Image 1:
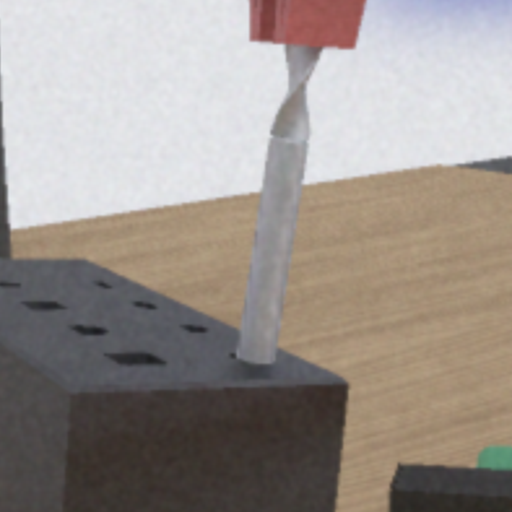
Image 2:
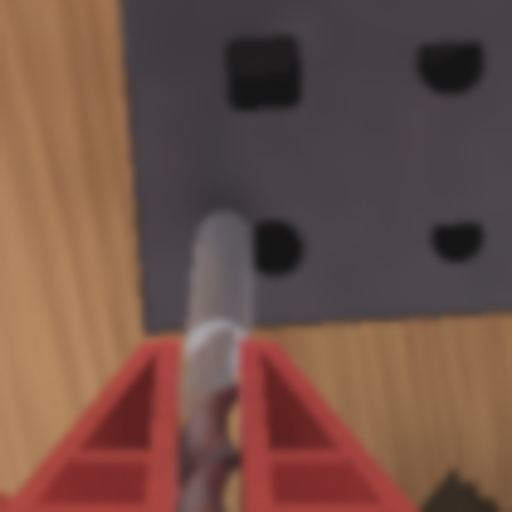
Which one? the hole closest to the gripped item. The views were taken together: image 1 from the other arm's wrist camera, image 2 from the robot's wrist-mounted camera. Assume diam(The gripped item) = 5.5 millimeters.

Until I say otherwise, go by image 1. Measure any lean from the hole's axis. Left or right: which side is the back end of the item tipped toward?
Right
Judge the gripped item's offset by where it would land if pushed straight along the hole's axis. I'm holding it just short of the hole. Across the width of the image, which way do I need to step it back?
To the left.
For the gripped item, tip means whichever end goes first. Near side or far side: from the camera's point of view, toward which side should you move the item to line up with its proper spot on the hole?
Far side
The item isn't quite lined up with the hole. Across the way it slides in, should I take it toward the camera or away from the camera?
away
